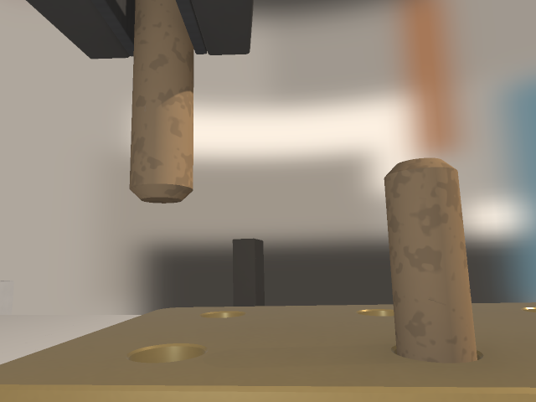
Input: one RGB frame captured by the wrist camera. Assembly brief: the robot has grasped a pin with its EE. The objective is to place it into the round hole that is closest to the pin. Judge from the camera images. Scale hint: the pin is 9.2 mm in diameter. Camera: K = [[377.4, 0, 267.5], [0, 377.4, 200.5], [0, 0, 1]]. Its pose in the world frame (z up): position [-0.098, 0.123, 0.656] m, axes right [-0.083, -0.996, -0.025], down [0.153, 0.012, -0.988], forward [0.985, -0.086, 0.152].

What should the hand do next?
Move the pin 1 mm right and 3 mm toward the camera. Then slide it straight in.
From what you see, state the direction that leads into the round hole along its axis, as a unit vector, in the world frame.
[0.00, 0.00, -1.00]
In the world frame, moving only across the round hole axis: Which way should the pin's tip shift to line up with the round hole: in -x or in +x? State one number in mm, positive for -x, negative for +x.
3
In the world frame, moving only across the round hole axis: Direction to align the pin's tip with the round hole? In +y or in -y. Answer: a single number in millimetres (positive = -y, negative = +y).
2
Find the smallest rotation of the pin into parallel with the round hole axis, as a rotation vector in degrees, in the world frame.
[0, 0, 0]
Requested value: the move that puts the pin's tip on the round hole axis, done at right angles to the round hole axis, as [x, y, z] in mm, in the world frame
[-3.0, -1.8, 0.0]
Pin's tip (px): (161, 200)
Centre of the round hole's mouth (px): (168, 352)
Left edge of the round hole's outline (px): (128, 355)
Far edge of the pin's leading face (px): (161, 203)
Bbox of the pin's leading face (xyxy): [140, 197, 182, 203]
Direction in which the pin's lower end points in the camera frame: [0.02, 0.99, -0.15]
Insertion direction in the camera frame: [0.02, 0.99, -0.15]
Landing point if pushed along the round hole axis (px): (159, 347)
